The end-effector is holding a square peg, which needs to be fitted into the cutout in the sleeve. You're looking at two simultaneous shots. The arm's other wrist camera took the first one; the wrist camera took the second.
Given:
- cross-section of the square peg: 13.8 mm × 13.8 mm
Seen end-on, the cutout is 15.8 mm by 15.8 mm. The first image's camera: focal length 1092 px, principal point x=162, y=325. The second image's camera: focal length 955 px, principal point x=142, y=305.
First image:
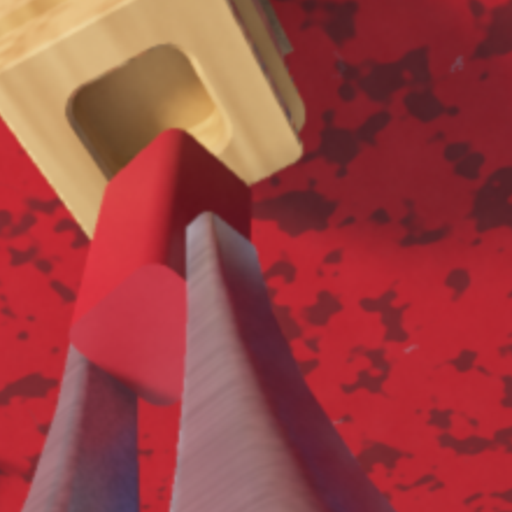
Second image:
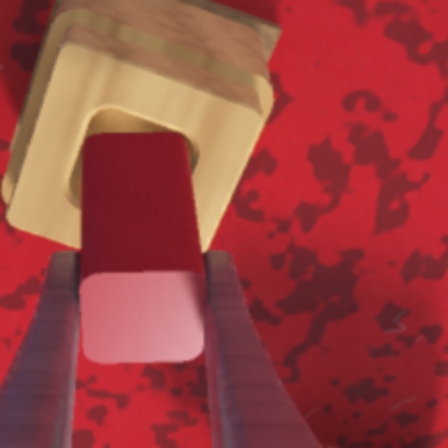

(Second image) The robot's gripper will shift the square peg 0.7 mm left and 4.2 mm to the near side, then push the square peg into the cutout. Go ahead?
Not yet. That move goes the wrong way. Tilt the square peg's back end 6° left and 10° to the near side, pivoting on its tip. Roll it 20° clockwise, as seen from its back end. Shift the square peg 0.7 mm left and 4.2 mm to the far side. Then guide it straight in.
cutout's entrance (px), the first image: x=149, y=121
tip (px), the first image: x=177, y=195
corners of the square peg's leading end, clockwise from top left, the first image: x=95, y=194, x=175, y=119, x=261, y=196, x=180, y=264
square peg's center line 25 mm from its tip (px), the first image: x=160, y=323
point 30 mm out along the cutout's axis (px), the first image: x=178, y=270
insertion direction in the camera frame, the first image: [-0.11, -0.65, 0.75]
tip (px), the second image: x=134, y=176
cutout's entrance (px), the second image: x=130, y=170
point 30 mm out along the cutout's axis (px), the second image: x=116, y=275
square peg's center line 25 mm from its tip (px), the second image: x=142, y=303
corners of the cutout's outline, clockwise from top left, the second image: x=95, y=103, x=200, y=141, x=161, y=232, x=62, y=198
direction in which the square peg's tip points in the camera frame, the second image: [-0.04, -0.68, 0.73]
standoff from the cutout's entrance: 11.0 mm
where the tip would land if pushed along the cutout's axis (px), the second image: x=138, y=144
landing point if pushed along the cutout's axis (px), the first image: x=167, y=146
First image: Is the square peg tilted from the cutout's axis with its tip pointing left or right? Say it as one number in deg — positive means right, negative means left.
+10
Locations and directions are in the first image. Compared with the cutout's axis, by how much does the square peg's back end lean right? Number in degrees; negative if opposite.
-10
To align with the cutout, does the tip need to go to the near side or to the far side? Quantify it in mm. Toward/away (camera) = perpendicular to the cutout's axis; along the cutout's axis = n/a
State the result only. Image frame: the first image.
near side, 4.0 mm
